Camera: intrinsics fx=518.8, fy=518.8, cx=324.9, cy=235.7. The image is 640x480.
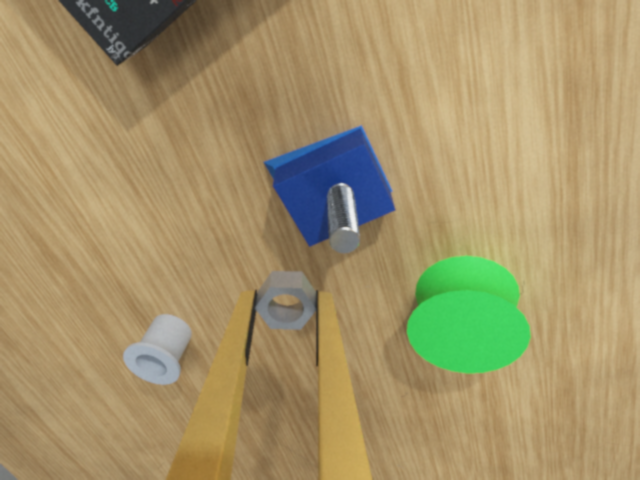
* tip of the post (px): [344, 241]
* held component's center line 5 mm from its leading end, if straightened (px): [286, 301]
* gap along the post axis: 9.9 mm
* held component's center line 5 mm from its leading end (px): [286, 301]

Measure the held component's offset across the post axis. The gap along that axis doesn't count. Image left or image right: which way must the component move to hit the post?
Image right

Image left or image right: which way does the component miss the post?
Image left

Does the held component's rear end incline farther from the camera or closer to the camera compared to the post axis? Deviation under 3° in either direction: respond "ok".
ok
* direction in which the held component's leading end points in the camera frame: [-0.01, -0.52, 0.85]
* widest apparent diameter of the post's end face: 30 px
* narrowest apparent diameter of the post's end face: 25 px
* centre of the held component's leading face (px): [287, 291]

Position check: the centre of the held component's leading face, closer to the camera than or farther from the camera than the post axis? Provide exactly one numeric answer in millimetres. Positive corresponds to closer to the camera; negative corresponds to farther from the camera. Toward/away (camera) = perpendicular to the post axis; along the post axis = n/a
-12.5
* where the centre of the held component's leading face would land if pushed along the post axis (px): [288, 273]

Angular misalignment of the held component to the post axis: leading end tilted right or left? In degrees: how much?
right, 0.1°
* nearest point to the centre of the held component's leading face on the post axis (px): [346, 258]
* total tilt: 0.1°
